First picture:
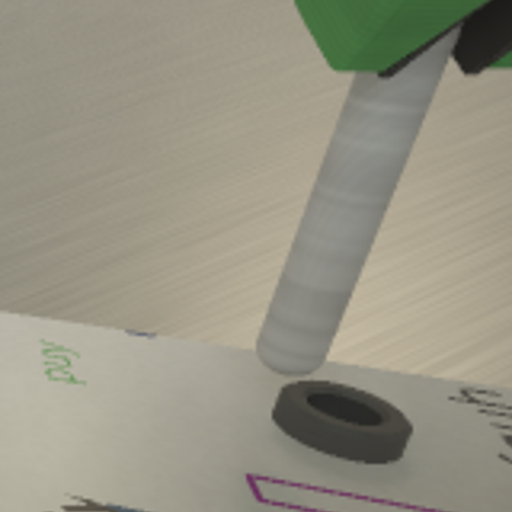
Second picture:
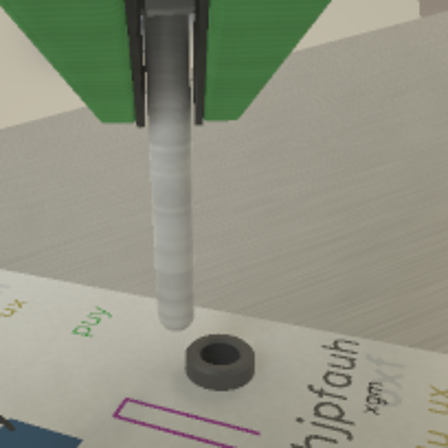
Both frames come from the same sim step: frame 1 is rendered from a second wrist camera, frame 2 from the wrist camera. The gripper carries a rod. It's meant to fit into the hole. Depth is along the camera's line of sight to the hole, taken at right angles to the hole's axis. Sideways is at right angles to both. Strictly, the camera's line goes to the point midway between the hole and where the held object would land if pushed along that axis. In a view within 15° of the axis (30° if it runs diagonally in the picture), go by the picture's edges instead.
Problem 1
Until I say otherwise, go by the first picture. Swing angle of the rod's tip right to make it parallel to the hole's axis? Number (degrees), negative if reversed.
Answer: 0.7

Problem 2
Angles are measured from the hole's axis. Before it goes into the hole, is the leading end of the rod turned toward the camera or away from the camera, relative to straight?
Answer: away

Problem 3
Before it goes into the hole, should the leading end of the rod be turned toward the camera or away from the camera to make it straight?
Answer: toward
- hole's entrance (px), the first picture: (345, 405)
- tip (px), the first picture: (281, 371)
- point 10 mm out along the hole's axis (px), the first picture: (393, 289)
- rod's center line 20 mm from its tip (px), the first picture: (378, 122)
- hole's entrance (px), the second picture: (219, 351)
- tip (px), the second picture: (176, 327)
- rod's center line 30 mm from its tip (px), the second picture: (167, 53)
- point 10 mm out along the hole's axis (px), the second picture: (220, 272)
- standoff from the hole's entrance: 2.5 mm
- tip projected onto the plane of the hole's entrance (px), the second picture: (177, 346)
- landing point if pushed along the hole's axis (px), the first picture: (271, 398)

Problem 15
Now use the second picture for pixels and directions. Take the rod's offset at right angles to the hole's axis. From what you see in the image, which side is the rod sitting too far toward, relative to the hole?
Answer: The left

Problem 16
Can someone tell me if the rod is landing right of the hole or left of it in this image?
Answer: It's landing left of it.
